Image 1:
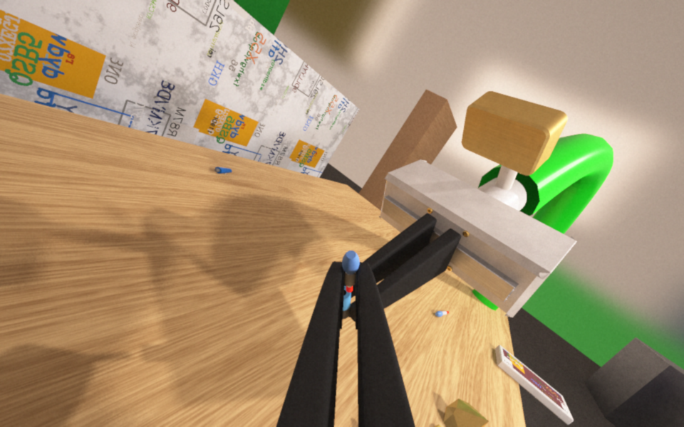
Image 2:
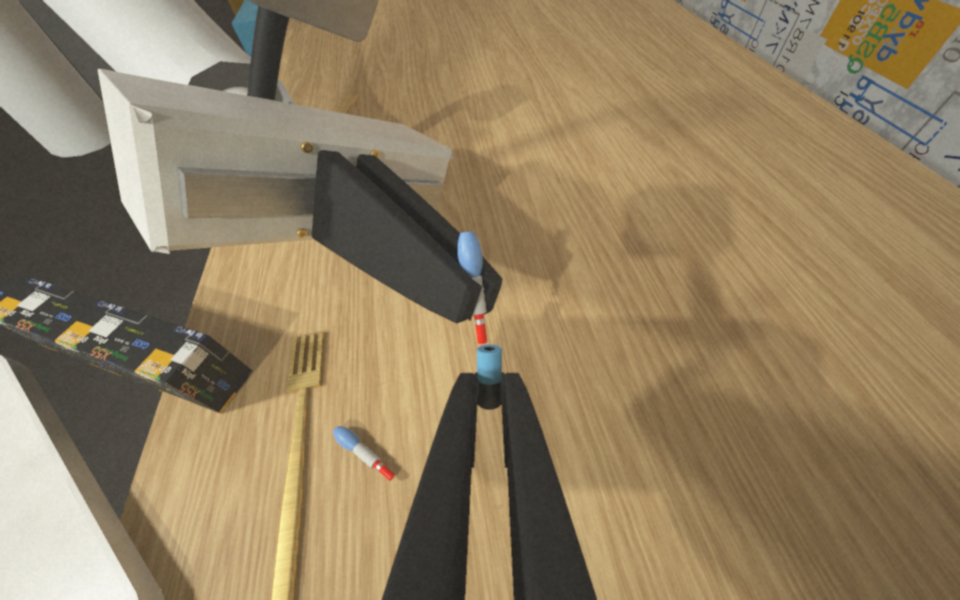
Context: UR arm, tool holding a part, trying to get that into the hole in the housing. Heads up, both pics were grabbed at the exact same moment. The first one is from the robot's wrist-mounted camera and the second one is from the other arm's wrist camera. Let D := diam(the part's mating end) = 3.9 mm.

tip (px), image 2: (482, 342)
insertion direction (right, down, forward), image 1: [-0.01, 0.74, 0.67]

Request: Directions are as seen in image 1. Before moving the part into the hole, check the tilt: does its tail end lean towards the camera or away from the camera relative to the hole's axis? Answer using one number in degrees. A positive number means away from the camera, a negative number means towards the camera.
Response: -9.5
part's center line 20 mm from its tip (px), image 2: (475, 290)
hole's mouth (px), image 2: (489, 348)

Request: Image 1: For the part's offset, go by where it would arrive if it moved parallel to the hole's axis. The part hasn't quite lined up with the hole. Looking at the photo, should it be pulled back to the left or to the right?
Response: It should be pulled back to the left.
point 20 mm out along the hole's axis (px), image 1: (342, 272)
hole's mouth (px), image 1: (342, 292)
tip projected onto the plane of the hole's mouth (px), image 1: (349, 292)
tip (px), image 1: (349, 289)
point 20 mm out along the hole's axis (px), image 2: (489, 298)

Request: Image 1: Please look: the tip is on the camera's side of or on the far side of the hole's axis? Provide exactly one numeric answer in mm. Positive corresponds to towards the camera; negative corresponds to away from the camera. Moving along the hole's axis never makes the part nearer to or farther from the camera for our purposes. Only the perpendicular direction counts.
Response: +0.2
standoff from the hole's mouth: 3.5 mm
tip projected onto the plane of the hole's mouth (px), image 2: (482, 351)

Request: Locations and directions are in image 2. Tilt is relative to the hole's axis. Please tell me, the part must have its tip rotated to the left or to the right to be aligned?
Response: To the left.

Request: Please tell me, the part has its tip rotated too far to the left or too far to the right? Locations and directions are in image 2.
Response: Too far to the right.

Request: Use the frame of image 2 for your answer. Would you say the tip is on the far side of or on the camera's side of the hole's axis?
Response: camera's side

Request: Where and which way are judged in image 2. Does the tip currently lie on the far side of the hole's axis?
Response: no
